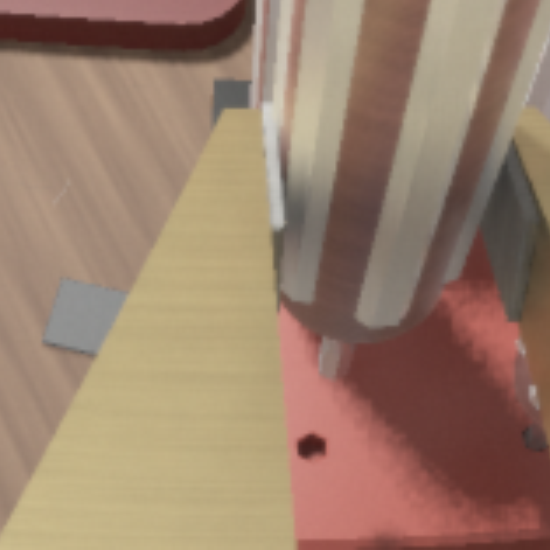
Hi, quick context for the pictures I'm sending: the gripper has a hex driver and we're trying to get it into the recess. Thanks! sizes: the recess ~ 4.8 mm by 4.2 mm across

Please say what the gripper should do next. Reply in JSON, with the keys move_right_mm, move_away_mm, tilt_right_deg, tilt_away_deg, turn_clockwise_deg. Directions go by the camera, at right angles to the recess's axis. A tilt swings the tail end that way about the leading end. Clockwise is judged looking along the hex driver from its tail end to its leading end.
{"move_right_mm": 0.0, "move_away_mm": -0.1, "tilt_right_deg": 0, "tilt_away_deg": 0, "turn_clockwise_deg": 0}
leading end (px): (332, 367)
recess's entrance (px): (312, 447)
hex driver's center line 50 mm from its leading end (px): (374, 189)
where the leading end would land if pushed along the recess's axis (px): (312, 447)
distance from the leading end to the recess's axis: 0.1 mm
